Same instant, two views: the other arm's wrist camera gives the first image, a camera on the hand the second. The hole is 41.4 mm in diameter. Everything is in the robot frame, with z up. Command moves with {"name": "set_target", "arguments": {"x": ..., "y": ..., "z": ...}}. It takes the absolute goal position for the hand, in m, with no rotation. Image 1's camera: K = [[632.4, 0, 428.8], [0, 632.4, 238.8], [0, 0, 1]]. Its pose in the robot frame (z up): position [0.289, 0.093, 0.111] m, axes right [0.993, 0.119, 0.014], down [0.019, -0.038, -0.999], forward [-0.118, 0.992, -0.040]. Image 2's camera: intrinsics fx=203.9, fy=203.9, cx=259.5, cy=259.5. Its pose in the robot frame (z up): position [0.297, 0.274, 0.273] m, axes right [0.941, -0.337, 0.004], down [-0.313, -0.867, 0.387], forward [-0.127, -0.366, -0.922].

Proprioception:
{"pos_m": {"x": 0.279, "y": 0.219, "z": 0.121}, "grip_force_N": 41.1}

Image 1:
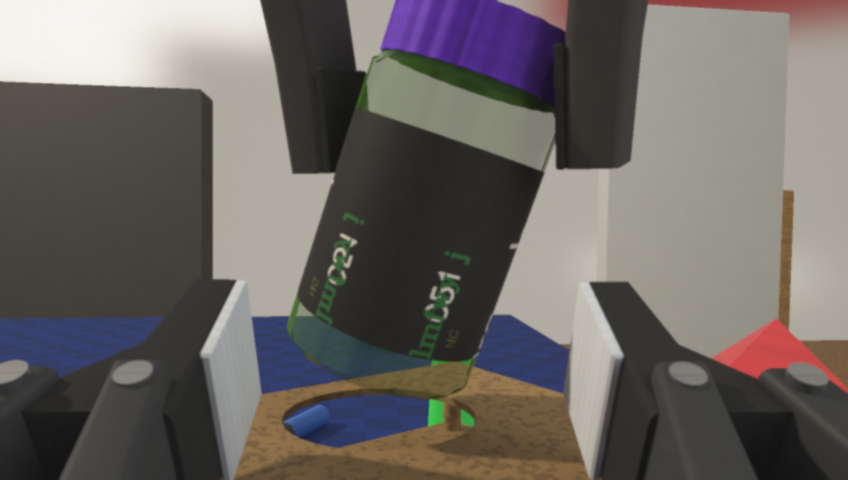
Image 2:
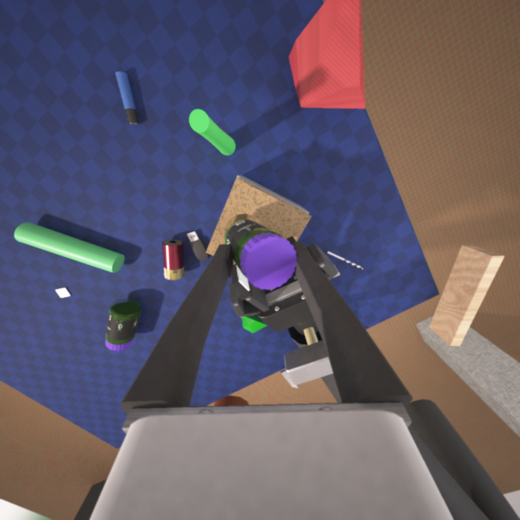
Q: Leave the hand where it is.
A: {"name": "set_target", "arguments": {"x": 0.279, "y": 0.219, "z": 0.121}}
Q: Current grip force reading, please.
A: 41.1 N
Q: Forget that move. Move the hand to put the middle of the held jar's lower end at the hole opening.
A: {"name": "set_target", "arguments": {"x": 0.280, "y": 0.221, "z": 0.108}}
